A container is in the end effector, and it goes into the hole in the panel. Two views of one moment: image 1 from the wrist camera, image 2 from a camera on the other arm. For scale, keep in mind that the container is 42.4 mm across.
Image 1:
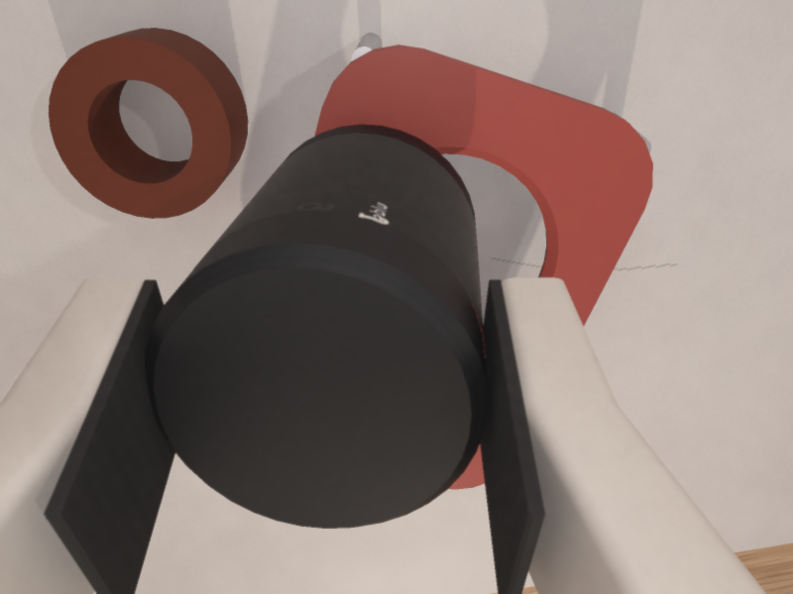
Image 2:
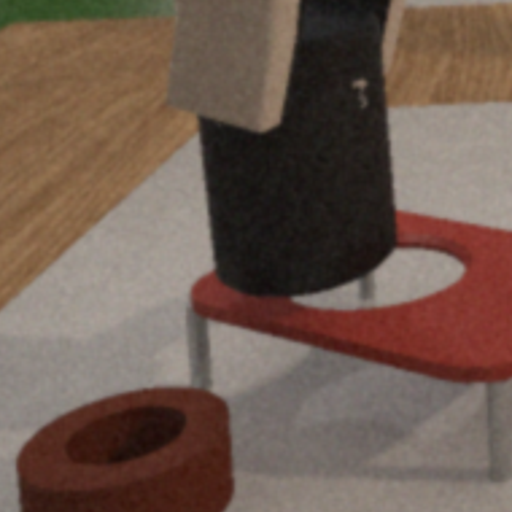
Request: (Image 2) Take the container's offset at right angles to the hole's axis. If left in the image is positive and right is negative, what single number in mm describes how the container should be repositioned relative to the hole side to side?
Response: -16.1 mm
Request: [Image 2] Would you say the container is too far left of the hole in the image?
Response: Yes
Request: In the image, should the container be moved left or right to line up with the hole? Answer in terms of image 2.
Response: Right
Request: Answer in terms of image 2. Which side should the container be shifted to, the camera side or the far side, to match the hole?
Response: The far side, 9.8 mm.
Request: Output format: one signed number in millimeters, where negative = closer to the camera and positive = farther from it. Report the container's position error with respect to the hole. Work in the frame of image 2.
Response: -9.8
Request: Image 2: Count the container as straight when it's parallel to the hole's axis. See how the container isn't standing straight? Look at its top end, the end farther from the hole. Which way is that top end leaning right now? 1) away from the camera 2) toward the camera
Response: 2
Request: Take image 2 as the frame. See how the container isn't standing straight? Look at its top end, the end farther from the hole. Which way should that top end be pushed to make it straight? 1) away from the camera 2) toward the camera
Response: 1
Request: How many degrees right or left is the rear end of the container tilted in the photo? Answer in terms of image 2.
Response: 2° left.
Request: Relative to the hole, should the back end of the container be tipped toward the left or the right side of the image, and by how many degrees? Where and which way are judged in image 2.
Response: Toward the right side, 2 degrees
